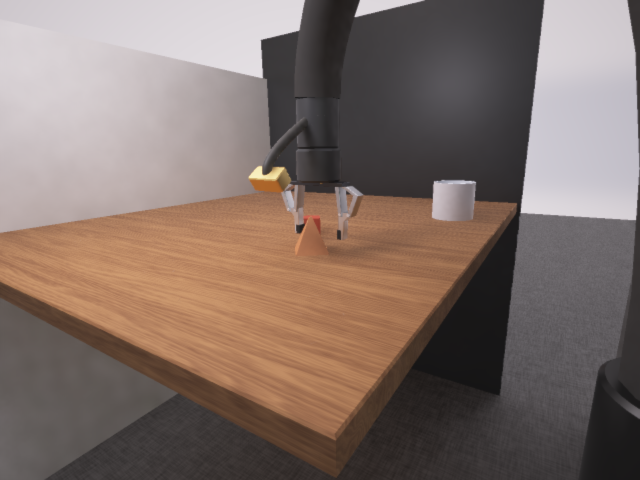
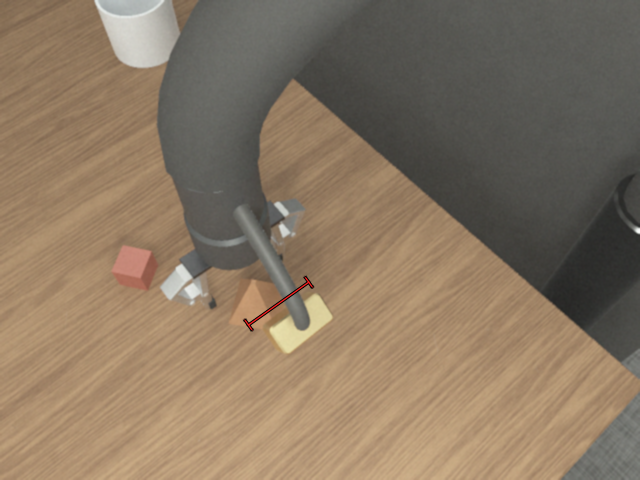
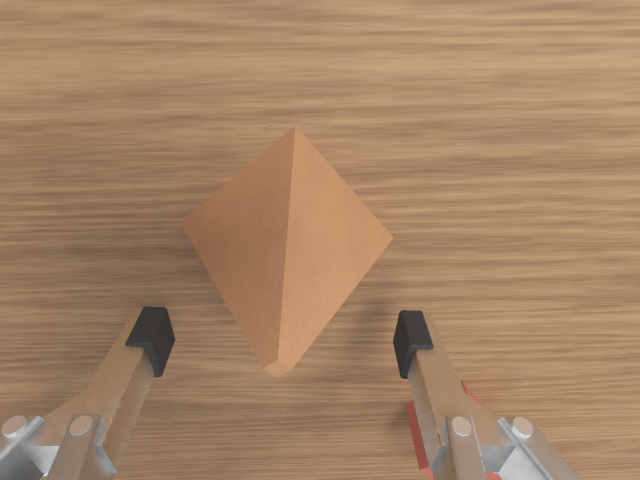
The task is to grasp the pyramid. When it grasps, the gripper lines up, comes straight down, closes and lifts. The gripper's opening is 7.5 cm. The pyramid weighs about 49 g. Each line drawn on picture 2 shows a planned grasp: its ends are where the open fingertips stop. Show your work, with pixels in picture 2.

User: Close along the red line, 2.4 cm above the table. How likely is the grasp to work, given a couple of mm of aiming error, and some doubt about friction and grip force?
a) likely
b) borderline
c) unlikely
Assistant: Open fingertips: (248, 325) and (308, 282)
Way in: clear.
The fingers overlap it by 1.2 cm from their tips.
They meet a corner or a slope.
That's too steep for friction to hold.
Answer: c
